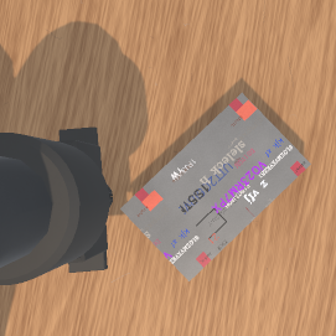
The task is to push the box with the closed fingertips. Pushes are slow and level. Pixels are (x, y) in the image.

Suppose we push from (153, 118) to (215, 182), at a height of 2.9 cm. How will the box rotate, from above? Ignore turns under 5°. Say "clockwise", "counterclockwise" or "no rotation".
no rotation
